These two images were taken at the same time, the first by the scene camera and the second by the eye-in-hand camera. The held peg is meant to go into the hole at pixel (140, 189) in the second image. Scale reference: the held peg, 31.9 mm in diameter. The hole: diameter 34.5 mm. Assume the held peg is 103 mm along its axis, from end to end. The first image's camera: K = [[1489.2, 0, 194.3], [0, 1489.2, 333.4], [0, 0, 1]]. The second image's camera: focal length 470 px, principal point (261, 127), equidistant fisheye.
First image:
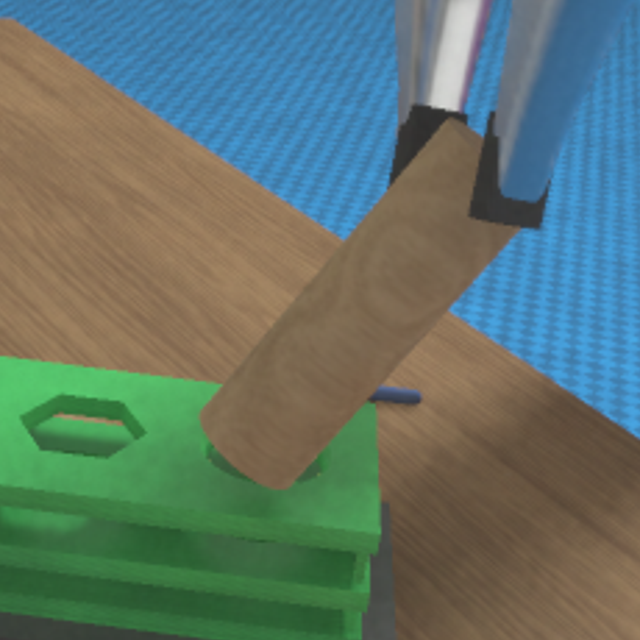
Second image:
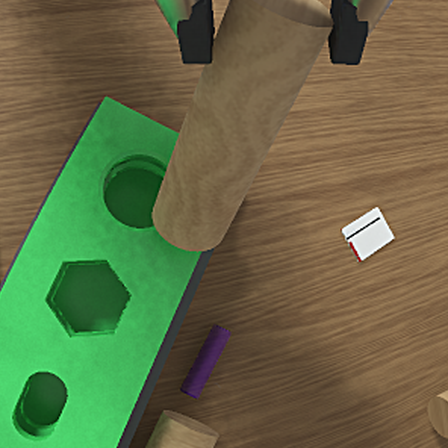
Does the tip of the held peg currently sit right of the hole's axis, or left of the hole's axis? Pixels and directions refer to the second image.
Right

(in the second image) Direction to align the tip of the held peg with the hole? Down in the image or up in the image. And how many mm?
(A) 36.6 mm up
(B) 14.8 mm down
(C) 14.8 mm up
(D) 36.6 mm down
C

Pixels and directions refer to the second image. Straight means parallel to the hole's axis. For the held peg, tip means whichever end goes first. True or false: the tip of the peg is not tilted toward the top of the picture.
True

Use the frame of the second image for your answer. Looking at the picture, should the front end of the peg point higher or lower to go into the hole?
higher

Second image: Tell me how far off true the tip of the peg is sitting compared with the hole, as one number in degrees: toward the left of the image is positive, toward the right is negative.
7°

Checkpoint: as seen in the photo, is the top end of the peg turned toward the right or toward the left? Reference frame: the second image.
right

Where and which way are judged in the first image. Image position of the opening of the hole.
(266, 448)

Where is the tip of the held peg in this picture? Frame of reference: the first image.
(246, 447)

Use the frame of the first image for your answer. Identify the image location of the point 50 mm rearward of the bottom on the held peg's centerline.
(363, 313)

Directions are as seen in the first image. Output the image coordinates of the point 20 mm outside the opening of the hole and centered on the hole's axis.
(274, 388)

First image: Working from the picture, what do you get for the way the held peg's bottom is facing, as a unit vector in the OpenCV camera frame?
[-0.60, 0.73, 0.34]

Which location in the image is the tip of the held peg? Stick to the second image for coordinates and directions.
(189, 220)

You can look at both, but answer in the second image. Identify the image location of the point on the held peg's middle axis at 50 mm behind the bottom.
(228, 131)

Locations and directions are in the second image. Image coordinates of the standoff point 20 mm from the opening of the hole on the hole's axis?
(143, 179)

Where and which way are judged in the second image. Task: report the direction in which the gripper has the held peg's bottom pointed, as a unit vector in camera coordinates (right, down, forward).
[-0.37, 0.75, 0.54]

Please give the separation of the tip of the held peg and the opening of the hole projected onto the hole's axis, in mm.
14.4 mm

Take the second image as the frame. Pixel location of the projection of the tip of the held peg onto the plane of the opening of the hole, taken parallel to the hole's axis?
(184, 225)

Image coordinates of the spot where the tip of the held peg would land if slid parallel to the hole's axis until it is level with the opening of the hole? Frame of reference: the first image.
(240, 491)
